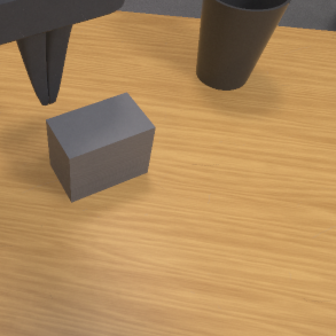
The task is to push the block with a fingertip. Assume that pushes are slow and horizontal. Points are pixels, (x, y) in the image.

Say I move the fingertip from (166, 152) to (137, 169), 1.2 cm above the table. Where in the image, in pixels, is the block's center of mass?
(99, 147)

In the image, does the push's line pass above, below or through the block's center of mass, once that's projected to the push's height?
Below it

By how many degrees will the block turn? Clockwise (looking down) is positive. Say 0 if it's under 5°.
21
